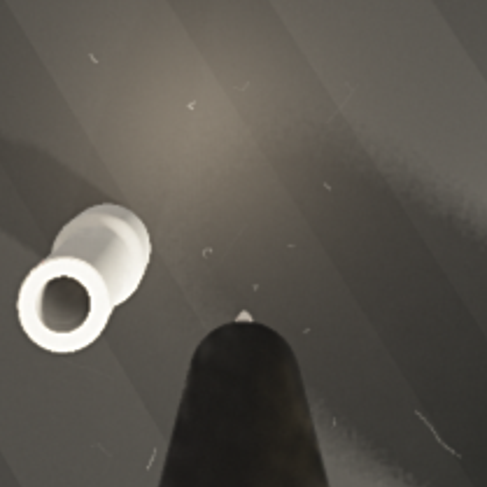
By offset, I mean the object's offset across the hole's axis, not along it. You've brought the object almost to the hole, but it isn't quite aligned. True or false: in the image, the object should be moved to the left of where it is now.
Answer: True
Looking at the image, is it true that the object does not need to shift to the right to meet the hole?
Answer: Yes
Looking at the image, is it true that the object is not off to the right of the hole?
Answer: No
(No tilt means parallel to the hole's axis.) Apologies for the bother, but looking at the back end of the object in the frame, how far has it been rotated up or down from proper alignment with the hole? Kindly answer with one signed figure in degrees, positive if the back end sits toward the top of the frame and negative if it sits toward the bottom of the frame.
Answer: +2°
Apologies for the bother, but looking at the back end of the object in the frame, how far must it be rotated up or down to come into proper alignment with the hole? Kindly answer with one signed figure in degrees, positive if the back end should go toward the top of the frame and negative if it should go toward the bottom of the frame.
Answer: -2°
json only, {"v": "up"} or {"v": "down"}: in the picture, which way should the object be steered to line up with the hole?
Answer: {"v": "up"}
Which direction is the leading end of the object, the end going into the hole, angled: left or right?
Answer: right
